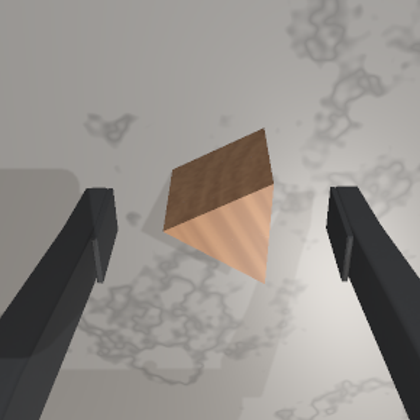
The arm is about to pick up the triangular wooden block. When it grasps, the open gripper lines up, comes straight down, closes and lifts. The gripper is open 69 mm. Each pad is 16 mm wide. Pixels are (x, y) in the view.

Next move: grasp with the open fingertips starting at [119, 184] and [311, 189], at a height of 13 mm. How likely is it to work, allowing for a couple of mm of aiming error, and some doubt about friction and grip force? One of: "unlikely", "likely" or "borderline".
likely
